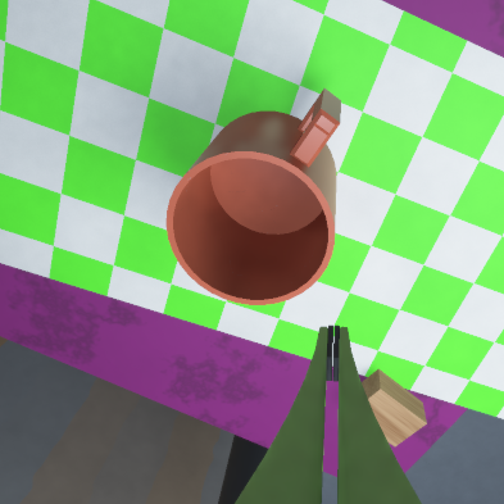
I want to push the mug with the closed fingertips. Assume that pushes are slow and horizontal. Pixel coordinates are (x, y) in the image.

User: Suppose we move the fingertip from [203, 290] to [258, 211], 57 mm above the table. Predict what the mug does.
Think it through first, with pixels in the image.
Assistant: In the image, it goes mostly up.
The center of mass is at [269, 190]. Projected to the push's height, it's at [265, 201].
The push's line passes through the center of mass.
Pushing up, through the center of mass, slides it with almost no turn.
Answer: It slides along with almost no turn.
